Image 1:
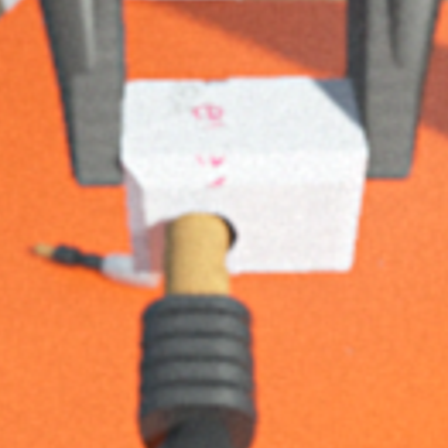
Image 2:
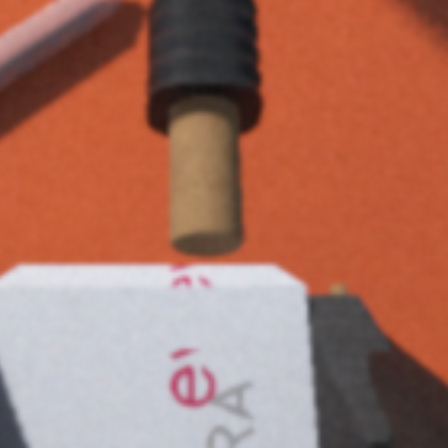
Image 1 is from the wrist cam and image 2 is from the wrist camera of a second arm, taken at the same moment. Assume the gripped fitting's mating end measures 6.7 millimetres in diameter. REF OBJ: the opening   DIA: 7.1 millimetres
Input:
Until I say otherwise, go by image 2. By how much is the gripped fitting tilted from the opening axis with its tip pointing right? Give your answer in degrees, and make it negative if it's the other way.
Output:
0
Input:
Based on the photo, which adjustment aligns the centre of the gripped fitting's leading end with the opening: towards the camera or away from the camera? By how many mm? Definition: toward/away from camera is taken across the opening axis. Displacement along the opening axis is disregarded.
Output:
away, 3.1 mm
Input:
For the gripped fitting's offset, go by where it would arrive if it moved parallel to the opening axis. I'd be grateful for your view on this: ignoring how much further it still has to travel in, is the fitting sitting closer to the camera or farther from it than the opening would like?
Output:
closer
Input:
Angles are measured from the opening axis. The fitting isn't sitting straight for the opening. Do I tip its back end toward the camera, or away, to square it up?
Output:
Toward
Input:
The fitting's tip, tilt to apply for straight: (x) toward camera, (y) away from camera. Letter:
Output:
y
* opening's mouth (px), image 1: (205, 237)
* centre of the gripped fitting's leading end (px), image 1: (195, 232)
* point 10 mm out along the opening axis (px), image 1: (208, 301)
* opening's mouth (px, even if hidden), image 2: (193, 285)
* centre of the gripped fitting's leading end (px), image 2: (207, 245)
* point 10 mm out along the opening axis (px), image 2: (190, 180)
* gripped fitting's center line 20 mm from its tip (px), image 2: (202, 54)
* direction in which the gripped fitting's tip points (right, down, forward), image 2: [-0.01, 0.85, -0.52]
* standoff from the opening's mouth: 2.8 mm
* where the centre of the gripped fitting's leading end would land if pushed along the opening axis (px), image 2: (207, 276)
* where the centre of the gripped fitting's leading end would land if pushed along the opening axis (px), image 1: (194, 214)
